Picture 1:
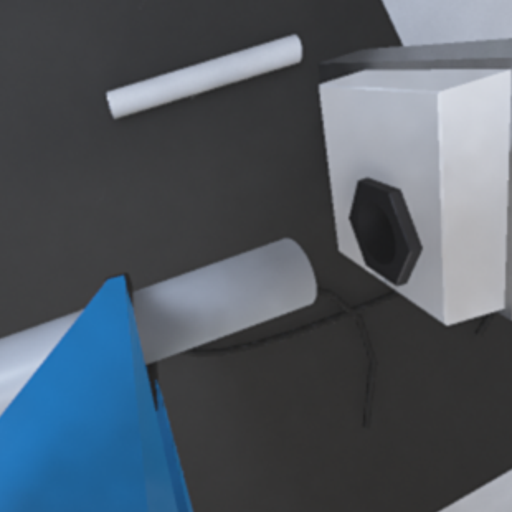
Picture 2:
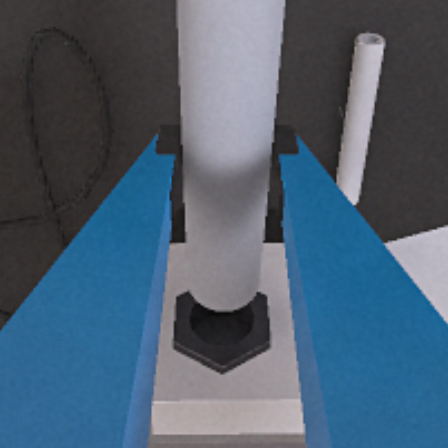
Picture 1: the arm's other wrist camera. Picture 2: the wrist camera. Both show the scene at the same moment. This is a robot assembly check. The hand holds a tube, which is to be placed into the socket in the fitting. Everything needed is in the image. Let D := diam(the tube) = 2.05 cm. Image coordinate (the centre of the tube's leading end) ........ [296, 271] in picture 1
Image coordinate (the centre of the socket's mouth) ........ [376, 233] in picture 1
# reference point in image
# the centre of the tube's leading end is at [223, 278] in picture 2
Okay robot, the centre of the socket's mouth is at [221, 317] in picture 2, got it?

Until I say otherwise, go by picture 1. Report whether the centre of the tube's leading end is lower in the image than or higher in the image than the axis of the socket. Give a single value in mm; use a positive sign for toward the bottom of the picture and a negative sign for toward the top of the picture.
4.1
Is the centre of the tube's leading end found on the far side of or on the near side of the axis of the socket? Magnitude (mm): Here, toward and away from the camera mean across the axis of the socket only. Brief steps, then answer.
Picture 1: tip at [296, 271], socket at [376, 233]
Picture 2: tip at [223, 278], socket at [221, 317]
Let g be the gap along the axis, d the offset away from picture 1's camera, and s the offset downward in picture 1
s ≈ 4.1 mm
In picture 1 it looks 22.9 mm out along the axis: 0.9 g + 0.43 d - 0.01 s = 22.9
In picture 2 it looks 0.5 mm across the axis (right is positive): -0.47 d - 0.88 s = 0.5
Solving: g = 29.7 mm, d = -8.7 mm
Final answer: Near side, 8.7 mm
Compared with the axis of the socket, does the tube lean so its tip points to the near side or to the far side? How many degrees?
Far side, 7°
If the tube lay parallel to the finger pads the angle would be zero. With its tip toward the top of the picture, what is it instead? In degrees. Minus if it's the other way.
-1
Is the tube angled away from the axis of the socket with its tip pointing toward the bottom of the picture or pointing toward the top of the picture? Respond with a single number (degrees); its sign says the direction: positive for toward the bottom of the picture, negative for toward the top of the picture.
-3
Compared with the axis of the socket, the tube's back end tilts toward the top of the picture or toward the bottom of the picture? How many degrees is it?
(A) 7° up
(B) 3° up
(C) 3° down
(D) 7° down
C
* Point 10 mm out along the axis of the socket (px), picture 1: [344, 242]
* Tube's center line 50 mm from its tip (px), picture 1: [136, 329]
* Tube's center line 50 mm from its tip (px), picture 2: [226, 152]
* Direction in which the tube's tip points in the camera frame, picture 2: [-0.02, 0.78, 0.63]
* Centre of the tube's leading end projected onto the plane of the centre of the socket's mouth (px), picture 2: [223, 343]
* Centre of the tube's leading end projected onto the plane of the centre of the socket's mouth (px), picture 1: [393, 241]
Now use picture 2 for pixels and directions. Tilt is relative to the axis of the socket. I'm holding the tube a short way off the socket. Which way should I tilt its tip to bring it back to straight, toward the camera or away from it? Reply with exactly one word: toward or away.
toward
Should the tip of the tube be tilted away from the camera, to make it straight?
No
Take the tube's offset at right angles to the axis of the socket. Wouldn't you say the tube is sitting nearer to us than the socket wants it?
Yes
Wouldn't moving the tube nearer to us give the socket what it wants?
No
